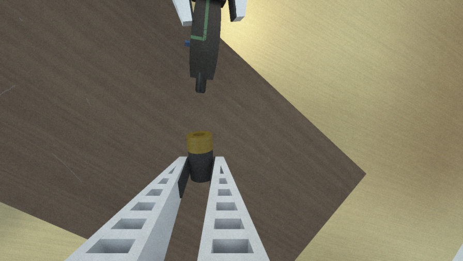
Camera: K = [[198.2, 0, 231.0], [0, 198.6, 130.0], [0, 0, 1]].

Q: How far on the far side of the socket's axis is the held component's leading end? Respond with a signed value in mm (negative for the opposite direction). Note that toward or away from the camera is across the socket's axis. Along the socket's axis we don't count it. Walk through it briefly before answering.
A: Tip at (200, 92), socket at (199, 134)
Gap along the axis ≈ 21.5 mm
Pushed straight in, it lands at (203, 130)
Its miss has a component of 3.9 px further from the camera
Scale that way ≈ 0.47 px/mm
Offset = 3.9 / 0.47 = 8.3 mm
Answer: 8.3
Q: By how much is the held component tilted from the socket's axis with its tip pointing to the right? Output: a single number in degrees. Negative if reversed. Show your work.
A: Tip at (200, 92)
30 mm back along its center line: (205, 34)
If it were straight, that would be at (195, 33)
The difference has a component of 9.5 px to the right
At about 1.95 px/mm, that's 9.5 / 1.95 = 4.9 mm
Its tail end leans asin(4.9 / 30) = 9° that way, so its tip points to the left
Answer: -9
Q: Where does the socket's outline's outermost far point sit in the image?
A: (199, 132)
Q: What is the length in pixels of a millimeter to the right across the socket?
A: 1.9
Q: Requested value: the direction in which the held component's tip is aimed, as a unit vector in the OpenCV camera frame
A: [-0.13, 0.97, 0.23]
